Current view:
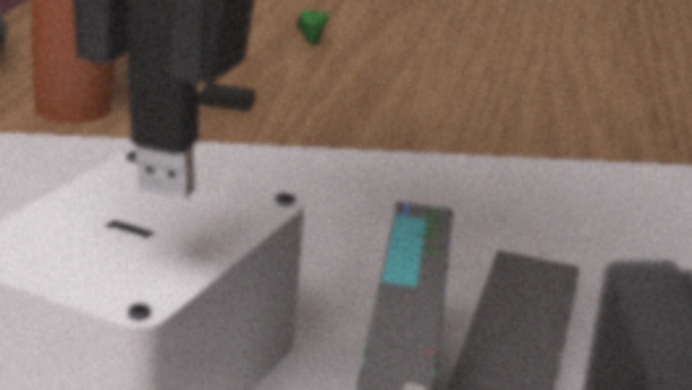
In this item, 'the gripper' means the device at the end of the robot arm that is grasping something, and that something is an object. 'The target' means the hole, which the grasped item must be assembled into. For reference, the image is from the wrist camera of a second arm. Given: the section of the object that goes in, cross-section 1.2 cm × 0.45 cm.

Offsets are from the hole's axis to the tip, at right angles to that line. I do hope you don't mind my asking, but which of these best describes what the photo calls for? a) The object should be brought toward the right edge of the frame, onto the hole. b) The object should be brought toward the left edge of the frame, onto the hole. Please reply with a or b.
b
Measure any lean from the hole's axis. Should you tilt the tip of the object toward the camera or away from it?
toward
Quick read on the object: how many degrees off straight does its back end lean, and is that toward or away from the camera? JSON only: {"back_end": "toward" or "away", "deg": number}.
{"back_end": "toward", "deg": 5.2}
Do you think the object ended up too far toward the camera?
Yes
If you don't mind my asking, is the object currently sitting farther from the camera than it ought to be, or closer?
closer
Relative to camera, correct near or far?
Far
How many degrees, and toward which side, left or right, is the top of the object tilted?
3.7 degrees, left
